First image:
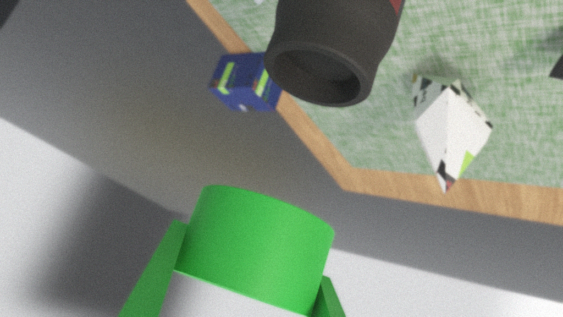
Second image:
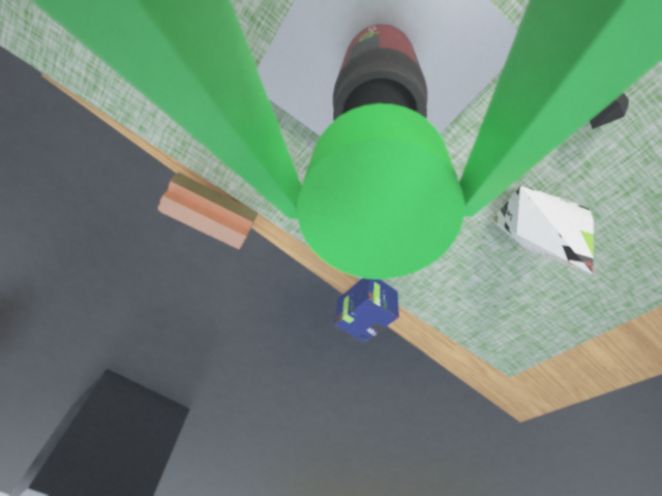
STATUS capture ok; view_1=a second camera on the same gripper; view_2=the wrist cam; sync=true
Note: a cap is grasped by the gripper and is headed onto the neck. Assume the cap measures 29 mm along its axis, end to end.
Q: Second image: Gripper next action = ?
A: It's lined up and straight, so slide it straight on.
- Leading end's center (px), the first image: (267, 212)
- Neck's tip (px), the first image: (315, 79)
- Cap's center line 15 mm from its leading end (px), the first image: (253, 253)
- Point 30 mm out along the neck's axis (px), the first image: (292, 145)
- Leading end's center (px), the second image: (378, 173)
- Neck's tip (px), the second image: (379, 118)
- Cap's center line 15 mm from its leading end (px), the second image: (378, 194)
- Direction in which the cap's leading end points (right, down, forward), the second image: [0.10, -0.60, 0.79]
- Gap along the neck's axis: 57.1 mm
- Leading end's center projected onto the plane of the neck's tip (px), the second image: (378, 119)
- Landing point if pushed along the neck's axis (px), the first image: (314, 79)
